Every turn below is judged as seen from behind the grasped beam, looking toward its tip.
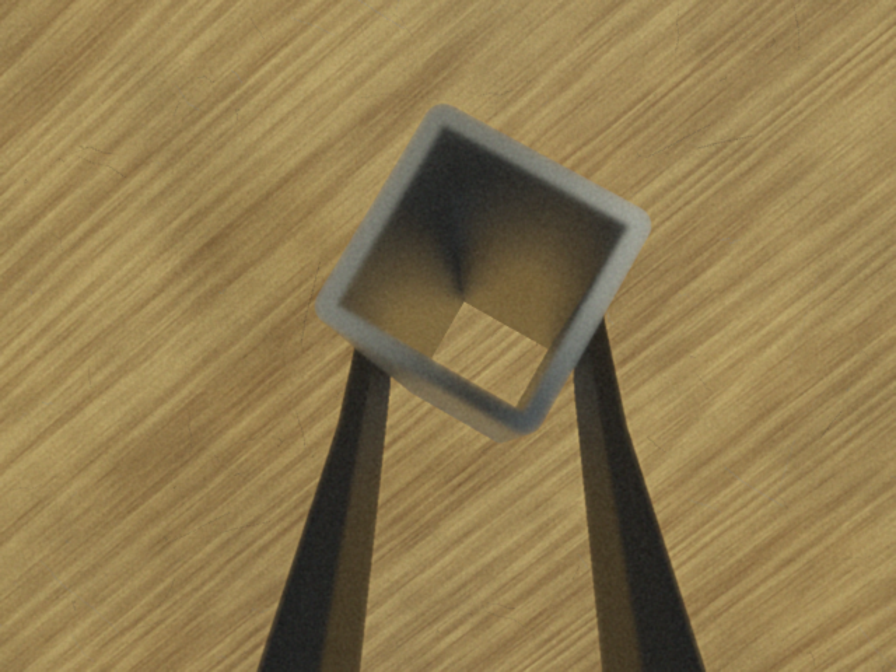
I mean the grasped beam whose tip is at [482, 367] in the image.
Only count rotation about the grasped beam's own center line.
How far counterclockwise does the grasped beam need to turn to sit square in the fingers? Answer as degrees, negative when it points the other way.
29.5
